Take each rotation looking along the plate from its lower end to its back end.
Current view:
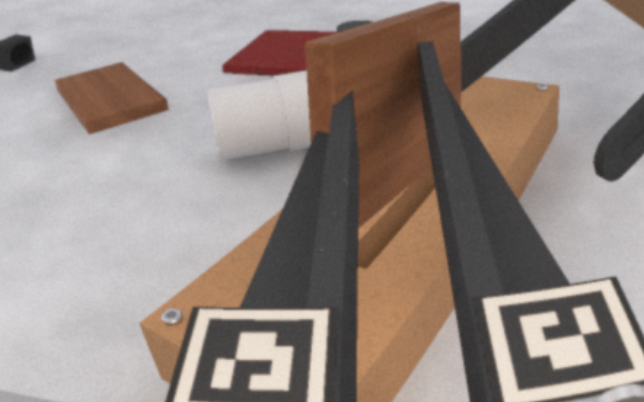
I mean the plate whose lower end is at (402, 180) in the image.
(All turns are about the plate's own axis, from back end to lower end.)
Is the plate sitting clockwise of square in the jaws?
No
